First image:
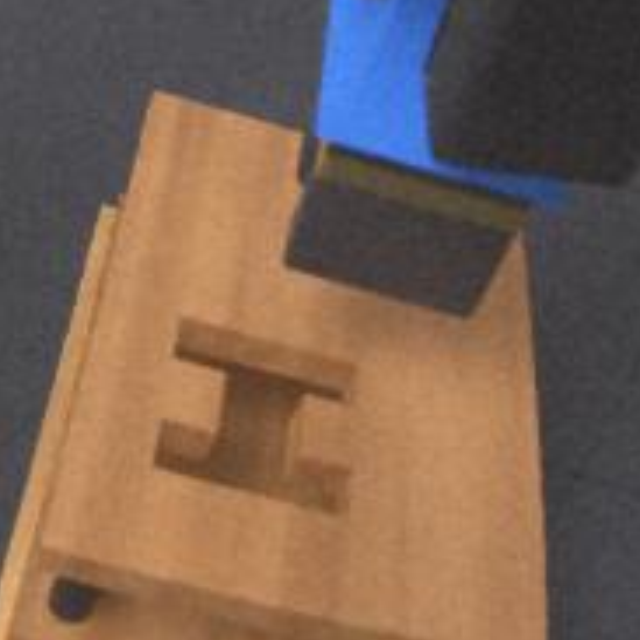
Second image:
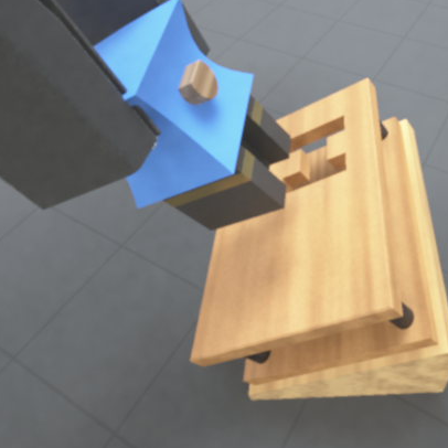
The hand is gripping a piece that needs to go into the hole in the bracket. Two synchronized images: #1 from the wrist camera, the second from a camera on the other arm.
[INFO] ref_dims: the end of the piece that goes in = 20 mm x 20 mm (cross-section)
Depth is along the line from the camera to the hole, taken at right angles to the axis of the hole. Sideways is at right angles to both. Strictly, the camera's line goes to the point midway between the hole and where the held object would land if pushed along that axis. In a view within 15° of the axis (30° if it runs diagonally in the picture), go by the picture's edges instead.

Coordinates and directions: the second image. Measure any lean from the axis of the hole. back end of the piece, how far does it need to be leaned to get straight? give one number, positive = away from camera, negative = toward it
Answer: +3°
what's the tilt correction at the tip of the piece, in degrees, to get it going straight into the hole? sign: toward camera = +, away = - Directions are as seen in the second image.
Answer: +3°
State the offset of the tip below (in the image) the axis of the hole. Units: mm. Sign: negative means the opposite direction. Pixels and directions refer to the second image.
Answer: 15.6
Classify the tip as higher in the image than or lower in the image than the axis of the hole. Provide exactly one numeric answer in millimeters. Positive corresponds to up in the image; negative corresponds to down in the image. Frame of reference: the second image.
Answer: -15.6
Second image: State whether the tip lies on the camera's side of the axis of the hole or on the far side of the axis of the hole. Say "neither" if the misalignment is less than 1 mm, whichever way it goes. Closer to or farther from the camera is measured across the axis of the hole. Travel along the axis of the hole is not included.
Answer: Camera's side
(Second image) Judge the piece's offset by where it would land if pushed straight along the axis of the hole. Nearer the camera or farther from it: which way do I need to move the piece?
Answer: Farther from it.
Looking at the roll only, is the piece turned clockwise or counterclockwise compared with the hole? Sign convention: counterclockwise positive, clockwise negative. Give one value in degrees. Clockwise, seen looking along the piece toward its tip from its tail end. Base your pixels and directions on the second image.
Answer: -2
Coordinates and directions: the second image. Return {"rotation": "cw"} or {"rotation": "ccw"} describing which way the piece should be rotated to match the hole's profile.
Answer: {"rotation": "ccw"}
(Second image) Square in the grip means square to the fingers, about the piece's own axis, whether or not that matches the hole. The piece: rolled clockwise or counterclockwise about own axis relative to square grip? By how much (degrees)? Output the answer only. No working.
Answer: Clockwise, 9°
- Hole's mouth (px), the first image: x=262, y=413
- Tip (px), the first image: x=380, y=232
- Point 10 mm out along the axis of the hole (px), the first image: x=293, y=352
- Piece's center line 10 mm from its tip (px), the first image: x=412, y=159
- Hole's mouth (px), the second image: x=313, y=154
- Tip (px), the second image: x=254, y=184
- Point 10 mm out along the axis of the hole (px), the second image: x=292, y=132
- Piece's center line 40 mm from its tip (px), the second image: x=114, y=69
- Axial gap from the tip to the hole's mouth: 13.7 mm
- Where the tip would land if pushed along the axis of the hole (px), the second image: x=288, y=211
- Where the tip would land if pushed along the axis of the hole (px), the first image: x=336, y=317
